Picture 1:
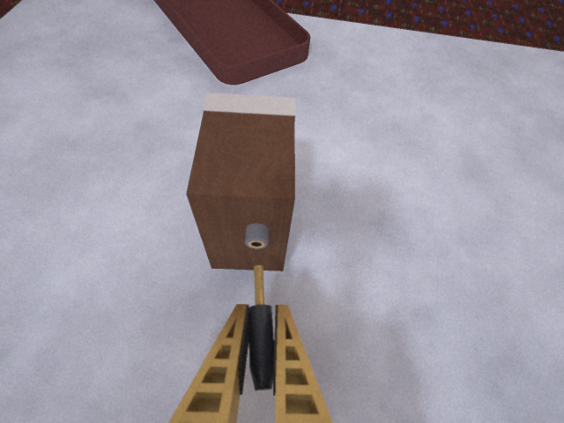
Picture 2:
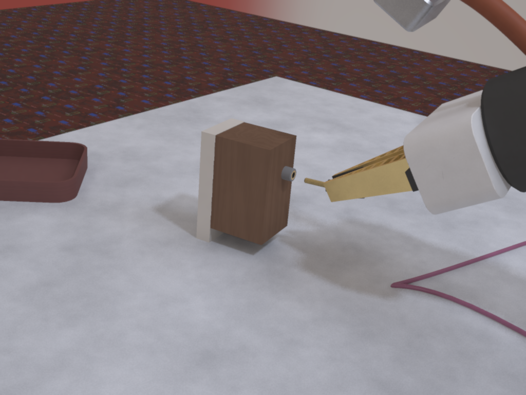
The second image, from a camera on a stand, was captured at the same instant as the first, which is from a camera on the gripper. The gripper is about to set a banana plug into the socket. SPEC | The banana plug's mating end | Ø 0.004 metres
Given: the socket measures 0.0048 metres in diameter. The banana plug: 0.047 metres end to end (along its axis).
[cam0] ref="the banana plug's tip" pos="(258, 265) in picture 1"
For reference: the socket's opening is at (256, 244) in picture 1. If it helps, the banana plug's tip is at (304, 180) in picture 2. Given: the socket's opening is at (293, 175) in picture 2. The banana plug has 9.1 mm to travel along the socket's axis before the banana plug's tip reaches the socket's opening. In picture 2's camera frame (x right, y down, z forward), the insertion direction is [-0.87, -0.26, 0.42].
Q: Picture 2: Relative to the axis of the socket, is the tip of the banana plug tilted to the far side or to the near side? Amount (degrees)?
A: Near side, 5°

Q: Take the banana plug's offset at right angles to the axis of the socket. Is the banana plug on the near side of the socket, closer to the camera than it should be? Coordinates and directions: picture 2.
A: No

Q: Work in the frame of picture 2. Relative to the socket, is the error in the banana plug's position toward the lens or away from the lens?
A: Away from the lens

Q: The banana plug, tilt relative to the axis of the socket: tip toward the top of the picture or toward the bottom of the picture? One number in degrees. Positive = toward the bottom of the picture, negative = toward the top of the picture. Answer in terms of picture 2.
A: 2
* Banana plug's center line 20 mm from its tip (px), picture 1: (260, 312)
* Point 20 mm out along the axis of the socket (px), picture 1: (253, 288)
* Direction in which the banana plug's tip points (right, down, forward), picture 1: [-0.08, -0.85, 0.52]
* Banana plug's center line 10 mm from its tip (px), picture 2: (317, 183)
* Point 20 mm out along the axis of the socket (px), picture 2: (317, 181)
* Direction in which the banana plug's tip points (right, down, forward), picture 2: [-0.91, -0.23, 0.34]
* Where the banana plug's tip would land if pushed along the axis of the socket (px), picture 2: (294, 177)
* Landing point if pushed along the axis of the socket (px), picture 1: (259, 246)

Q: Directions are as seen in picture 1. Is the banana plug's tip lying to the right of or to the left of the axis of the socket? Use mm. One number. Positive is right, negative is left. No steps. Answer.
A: 1.4

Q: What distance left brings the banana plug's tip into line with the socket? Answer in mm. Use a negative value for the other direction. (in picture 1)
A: 1.4
